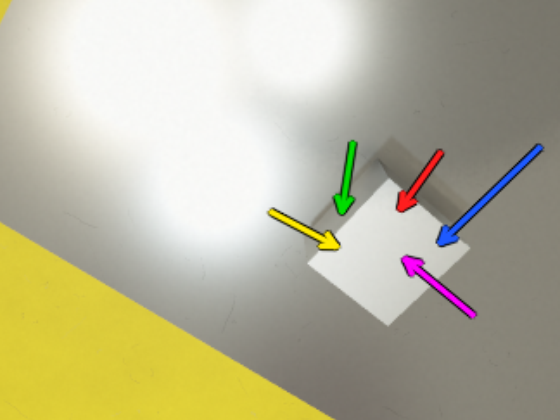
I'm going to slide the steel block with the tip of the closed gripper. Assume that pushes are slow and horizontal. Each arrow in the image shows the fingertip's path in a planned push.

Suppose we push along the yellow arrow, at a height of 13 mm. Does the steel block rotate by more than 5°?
Yes
